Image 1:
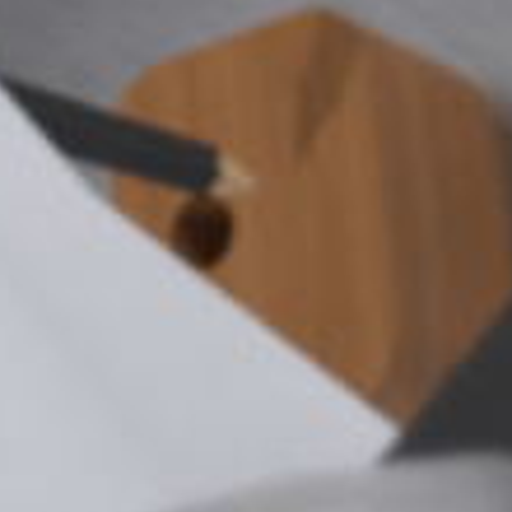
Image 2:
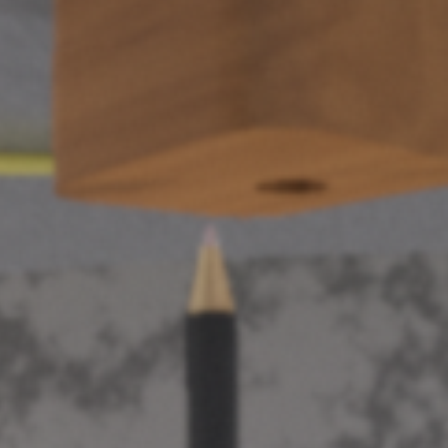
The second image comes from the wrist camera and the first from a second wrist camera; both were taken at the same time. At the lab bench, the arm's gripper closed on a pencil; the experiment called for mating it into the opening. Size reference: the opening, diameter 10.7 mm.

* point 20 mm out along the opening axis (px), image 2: (294, 326)
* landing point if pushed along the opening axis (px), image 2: (209, 177)
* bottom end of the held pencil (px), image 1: (255, 186)
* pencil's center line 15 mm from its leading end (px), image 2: (211, 335)
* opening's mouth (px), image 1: (202, 232)
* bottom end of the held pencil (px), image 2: (210, 225)
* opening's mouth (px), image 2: (292, 187)
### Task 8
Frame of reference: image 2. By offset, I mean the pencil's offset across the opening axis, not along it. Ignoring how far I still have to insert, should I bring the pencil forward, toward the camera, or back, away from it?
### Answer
I should bring it back.
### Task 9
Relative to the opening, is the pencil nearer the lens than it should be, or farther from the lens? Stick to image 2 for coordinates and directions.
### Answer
Nearer
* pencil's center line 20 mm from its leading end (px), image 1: (159, 156)
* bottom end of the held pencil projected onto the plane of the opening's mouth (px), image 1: (284, 195)
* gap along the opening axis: 6.7 mm
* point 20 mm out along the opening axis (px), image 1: (107, 207)
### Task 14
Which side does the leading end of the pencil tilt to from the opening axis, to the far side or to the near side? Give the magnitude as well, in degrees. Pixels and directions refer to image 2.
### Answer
0°
